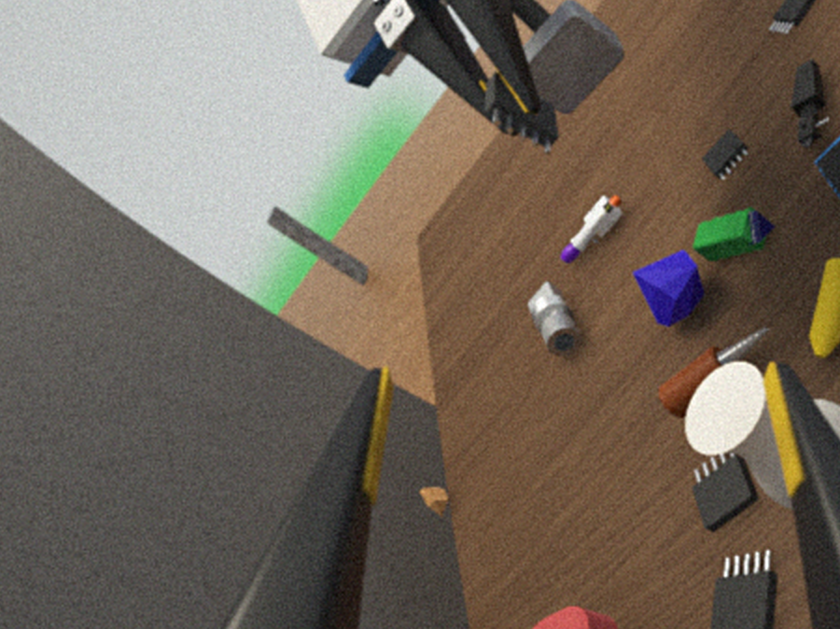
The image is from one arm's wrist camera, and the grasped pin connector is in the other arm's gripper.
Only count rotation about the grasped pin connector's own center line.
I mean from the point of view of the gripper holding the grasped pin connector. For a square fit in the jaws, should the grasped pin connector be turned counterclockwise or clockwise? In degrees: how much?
counterclockwise, 6 degrees

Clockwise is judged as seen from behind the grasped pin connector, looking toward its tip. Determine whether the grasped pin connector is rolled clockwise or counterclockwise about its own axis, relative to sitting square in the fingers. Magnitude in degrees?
clockwise, 6 degrees

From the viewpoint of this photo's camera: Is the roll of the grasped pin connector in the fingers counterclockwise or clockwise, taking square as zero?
counterclockwise

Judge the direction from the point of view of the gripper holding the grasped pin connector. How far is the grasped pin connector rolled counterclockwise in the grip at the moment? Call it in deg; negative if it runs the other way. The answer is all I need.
-6
